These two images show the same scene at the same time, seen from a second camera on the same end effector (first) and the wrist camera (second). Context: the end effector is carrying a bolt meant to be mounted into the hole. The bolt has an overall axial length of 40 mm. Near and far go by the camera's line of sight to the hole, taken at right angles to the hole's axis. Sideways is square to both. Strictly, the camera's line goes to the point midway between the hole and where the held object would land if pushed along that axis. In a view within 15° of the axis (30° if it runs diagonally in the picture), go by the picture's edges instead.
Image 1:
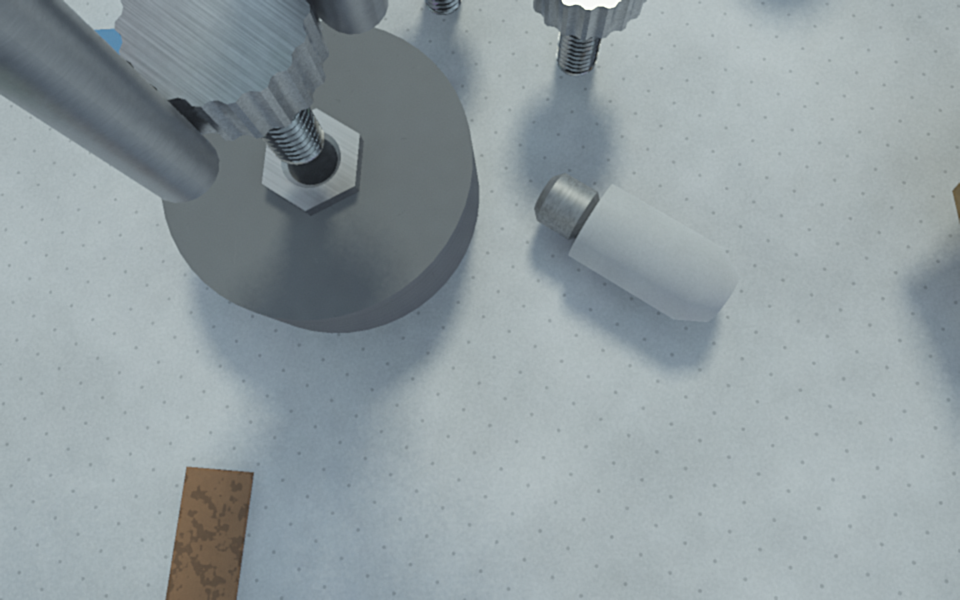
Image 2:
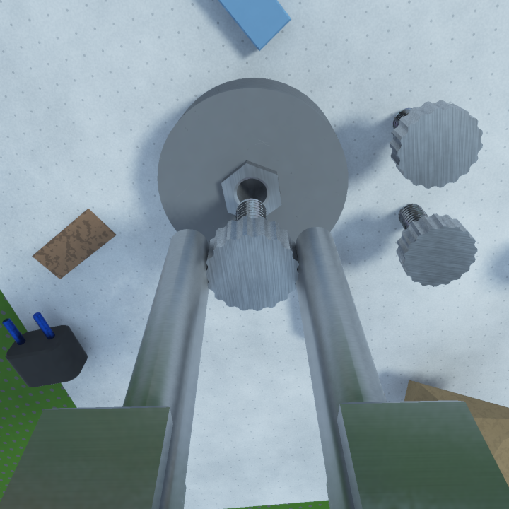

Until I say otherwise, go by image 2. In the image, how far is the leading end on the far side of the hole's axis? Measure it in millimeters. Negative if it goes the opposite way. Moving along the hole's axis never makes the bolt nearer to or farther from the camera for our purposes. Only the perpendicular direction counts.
2.1
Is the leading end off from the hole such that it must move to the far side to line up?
no
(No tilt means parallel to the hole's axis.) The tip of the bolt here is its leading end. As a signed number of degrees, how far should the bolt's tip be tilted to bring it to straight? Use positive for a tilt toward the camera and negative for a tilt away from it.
-3°
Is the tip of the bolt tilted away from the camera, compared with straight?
No
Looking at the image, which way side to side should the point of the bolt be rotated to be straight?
Right
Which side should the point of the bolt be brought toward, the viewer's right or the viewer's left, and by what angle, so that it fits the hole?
The viewer's right, 3°
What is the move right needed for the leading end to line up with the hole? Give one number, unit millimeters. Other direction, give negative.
-0.3
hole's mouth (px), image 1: (310, 158)
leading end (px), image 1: (298, 140)
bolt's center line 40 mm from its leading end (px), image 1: (213, 18)
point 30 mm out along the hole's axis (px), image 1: (253, 91)
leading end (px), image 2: (251, 211)
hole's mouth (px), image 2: (251, 194)
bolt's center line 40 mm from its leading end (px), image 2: (252, 274)
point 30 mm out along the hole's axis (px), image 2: (248, 228)
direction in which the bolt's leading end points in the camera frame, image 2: [-0.01, -0.56, 0.83]
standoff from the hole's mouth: 12.0 mm
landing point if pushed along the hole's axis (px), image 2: (252, 198)
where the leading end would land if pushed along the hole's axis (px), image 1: (317, 163)
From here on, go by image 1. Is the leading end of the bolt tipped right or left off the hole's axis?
left
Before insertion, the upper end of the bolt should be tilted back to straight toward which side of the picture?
Left
